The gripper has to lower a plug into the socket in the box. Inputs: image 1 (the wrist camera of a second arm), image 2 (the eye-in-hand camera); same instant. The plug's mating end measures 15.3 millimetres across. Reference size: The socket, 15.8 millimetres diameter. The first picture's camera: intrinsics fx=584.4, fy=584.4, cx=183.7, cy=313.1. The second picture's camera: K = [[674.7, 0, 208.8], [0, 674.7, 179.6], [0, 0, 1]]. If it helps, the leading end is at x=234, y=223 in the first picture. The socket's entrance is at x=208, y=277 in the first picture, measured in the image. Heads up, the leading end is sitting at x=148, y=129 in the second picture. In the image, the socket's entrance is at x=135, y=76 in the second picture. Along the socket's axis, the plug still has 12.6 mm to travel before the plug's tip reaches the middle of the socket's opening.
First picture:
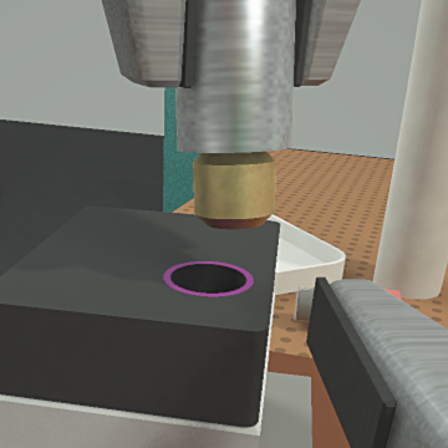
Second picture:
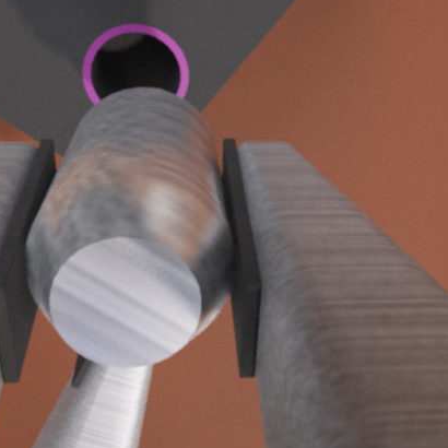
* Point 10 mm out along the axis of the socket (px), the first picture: x=210, y=231
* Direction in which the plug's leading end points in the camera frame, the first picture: [0.03, 0.94, 0.33]
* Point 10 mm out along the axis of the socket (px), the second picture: x=132, y=97
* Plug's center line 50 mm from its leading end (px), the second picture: x=128, y=287
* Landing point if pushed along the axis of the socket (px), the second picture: x=151, y=99
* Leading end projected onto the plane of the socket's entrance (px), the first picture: x=230, y=284
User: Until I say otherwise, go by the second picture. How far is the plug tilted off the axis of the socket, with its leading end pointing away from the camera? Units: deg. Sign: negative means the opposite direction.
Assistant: +8
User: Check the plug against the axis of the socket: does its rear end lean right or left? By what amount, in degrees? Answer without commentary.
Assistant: Left, 1°
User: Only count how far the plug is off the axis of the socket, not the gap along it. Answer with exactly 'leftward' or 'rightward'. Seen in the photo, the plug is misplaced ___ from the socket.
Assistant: rightward
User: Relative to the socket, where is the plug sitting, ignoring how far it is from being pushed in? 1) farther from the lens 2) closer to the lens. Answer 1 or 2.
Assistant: 1
